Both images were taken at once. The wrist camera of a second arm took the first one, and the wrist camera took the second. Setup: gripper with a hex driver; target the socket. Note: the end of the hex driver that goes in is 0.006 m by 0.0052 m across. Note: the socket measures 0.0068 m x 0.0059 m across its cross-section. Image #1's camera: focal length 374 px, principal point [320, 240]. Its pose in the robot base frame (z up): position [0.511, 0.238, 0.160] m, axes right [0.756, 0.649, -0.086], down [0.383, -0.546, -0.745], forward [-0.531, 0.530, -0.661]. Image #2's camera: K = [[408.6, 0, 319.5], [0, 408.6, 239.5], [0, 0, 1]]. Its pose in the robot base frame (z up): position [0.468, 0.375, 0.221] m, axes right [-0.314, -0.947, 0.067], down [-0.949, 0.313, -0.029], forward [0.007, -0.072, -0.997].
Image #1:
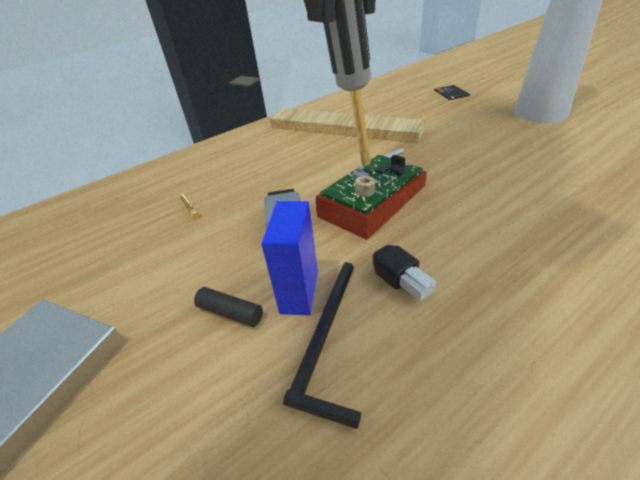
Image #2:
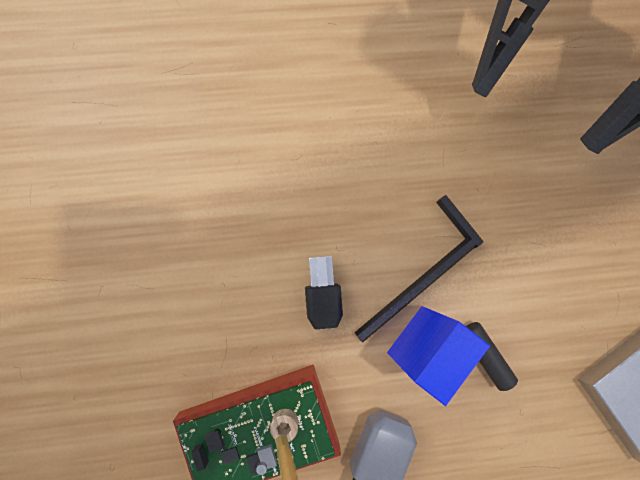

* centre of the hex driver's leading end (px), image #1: [366, 163]
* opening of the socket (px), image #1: [365, 180]
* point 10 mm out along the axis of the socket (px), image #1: [365, 166]
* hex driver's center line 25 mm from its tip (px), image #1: [360, 126]
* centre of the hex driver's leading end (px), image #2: [281, 440]
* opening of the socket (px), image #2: [283, 429]
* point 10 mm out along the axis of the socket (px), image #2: [281, 439]
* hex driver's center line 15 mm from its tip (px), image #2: [285, 458]
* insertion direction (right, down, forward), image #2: [0.00, 0.01, 1.00]
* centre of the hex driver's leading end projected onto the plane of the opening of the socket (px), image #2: [284, 427]
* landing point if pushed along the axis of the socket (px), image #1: [365, 181]

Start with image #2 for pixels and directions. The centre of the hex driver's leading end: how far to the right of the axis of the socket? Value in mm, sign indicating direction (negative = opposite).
0

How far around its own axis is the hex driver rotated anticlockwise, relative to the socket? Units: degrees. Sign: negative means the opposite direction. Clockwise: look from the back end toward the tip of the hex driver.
-6

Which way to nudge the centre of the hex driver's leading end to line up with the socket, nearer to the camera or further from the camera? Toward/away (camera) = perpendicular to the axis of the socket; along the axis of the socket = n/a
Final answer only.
further

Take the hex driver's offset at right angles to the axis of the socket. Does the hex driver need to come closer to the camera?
No.

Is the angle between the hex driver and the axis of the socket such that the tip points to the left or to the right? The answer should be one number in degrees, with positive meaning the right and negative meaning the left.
-11
